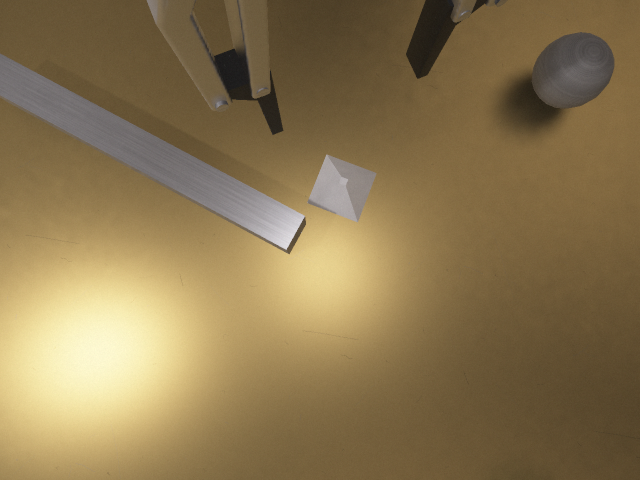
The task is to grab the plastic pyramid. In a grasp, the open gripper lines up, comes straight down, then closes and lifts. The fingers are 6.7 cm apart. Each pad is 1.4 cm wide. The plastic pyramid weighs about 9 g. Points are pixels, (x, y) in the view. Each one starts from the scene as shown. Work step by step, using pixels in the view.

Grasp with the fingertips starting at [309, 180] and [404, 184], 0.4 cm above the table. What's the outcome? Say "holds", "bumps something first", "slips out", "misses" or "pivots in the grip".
Way in: clear.
The fingers overlap it by 1.3 cm from their tips.
They meet a corner or a slope.
That's too steep for friction to hold.
Answer: slips out

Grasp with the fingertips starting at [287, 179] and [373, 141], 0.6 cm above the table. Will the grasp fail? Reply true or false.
Way in: clear.
The fingers overlap it by 0.4 cm from their tips.
They meet a corner or a slope.
That's too steep for friction to hold.
Answer: true
